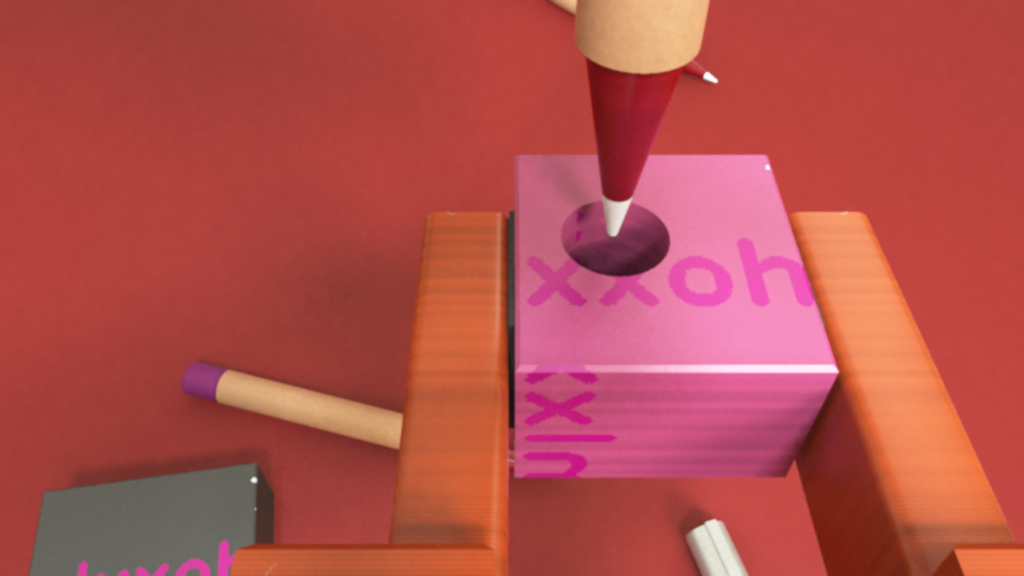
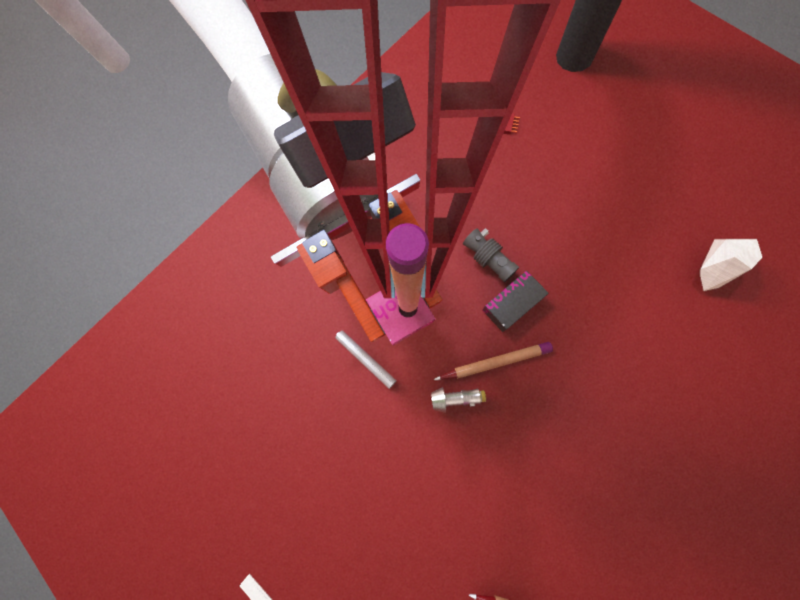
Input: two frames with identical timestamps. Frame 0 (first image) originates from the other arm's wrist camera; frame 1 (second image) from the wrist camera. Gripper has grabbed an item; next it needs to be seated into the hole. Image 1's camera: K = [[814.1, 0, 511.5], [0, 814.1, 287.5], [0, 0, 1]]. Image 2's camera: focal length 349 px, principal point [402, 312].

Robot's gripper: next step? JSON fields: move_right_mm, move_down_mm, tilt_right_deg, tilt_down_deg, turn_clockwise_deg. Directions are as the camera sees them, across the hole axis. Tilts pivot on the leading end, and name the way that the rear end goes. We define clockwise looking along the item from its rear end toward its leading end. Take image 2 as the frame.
{"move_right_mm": -0.4, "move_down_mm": 0.2, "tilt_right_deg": 0, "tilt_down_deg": 0, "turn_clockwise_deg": 0}
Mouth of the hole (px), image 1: [615, 236]
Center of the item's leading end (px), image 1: [612, 232]
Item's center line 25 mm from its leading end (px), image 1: [636, 44]
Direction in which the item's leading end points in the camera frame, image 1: [0.00, 0.67, 0.74]
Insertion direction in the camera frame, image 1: [0.00, 0.67, 0.74]
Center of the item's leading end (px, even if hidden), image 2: [408, 307]
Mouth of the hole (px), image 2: [408, 307]
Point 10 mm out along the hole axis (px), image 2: [407, 305]
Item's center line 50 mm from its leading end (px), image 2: [408, 295]
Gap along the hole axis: 1 mm
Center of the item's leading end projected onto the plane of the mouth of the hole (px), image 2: [408, 307]
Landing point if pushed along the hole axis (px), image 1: [612, 236]
